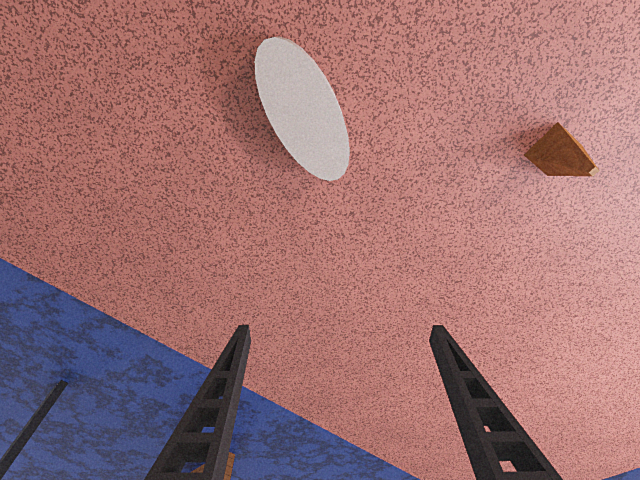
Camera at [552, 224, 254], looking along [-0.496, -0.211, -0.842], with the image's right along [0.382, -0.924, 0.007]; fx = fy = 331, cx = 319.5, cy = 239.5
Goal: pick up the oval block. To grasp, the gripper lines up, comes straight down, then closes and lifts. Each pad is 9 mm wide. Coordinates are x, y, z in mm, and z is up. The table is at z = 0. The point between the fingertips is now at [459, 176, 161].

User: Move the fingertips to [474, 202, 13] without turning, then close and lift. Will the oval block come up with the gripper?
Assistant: Yes.

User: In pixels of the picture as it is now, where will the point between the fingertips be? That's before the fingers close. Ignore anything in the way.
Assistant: [305, 156]

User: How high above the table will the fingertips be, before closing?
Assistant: 13 mm

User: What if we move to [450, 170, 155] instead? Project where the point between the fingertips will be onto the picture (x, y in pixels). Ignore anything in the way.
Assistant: [344, 339]

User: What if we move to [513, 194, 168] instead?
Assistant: [360, 216]

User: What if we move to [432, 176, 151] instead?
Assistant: [315, 351]

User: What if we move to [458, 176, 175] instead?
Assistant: [341, 365]
